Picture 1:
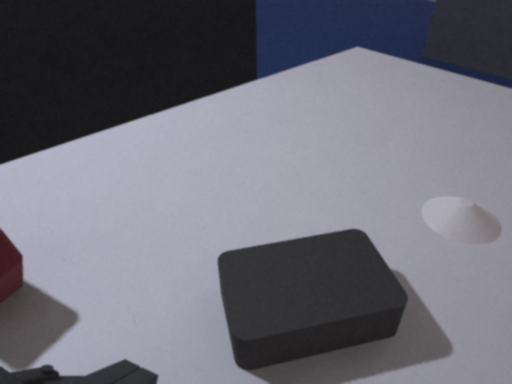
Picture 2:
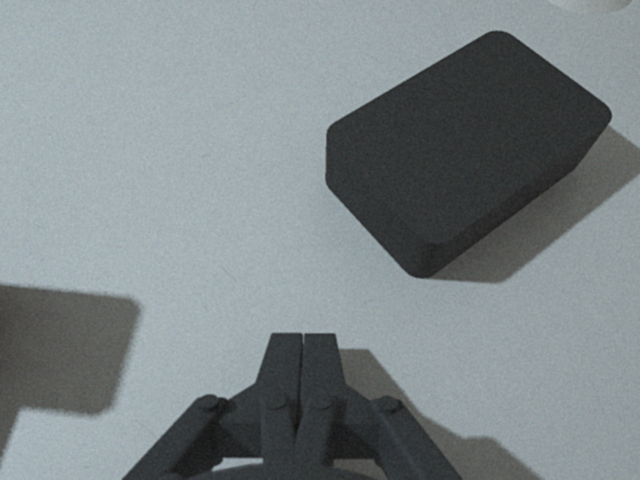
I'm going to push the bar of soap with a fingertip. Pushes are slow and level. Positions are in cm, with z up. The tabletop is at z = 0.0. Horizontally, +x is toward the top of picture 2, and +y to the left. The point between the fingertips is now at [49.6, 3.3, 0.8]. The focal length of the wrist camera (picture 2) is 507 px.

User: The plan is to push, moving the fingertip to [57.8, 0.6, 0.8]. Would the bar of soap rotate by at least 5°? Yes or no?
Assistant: Yes
